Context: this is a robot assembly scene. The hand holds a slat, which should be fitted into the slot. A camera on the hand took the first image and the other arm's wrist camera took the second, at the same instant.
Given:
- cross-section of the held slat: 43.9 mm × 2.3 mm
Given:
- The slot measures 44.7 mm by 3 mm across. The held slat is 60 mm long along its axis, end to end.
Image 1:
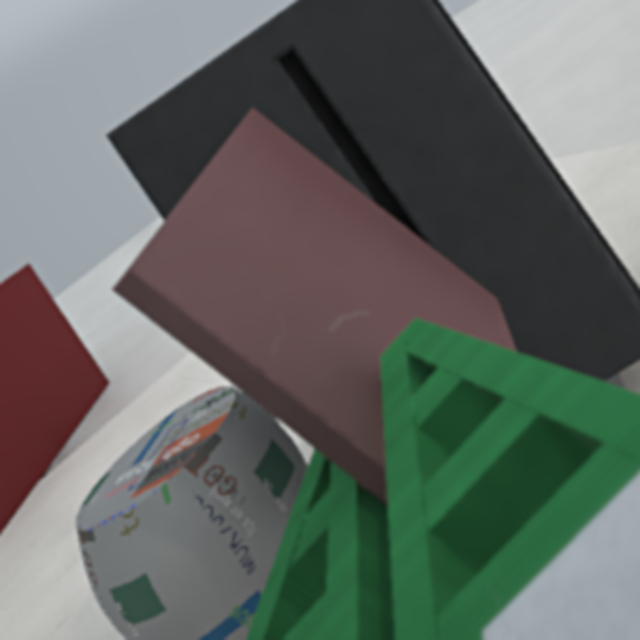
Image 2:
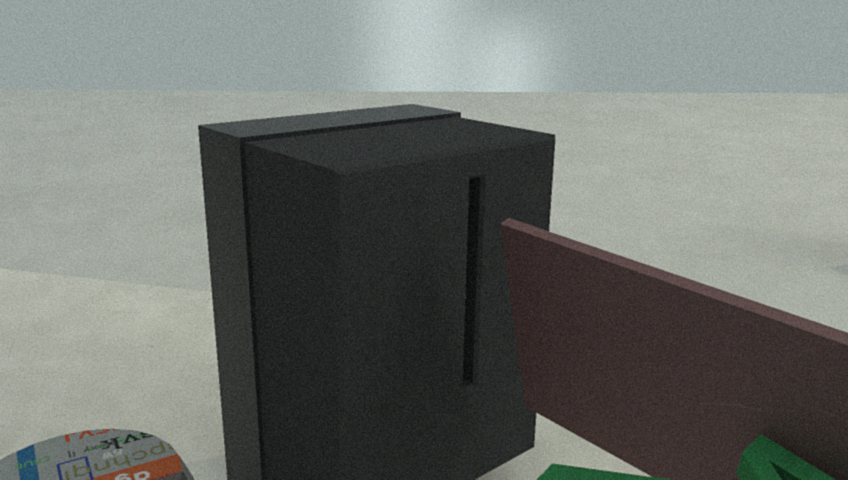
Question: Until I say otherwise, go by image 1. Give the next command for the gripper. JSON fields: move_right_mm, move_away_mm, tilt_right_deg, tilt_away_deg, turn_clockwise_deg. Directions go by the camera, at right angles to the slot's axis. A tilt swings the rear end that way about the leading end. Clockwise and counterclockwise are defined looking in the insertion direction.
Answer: {"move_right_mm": -2.0, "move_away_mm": -1.8, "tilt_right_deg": -4, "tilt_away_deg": 0, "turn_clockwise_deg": 17}

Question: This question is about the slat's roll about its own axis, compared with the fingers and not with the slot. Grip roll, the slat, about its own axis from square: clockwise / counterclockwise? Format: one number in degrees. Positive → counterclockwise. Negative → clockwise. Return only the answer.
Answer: 0
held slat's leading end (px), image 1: (369, 208)
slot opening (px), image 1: (365, 172)
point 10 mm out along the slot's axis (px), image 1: (360, 189)
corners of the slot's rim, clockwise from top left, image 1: (276, 60), (292, 49), (455, 285), (439, 295)
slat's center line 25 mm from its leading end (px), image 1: (369, 277)
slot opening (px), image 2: (473, 287)
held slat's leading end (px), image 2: (516, 319)
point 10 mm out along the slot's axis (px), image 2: (510, 303)
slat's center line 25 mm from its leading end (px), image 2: (632, 371)
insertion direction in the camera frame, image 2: [-0.65, -0.24, 0.72]
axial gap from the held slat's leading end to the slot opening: 12.0 mm
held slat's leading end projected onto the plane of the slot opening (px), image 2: (472, 300)
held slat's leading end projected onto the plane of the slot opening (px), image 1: (374, 186)

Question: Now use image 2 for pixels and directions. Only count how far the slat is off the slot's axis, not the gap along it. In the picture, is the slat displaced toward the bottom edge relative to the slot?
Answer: Yes

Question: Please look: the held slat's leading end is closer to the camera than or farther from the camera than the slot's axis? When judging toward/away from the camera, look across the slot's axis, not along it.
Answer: farther

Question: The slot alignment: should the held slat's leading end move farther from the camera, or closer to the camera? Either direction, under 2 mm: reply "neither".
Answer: neither
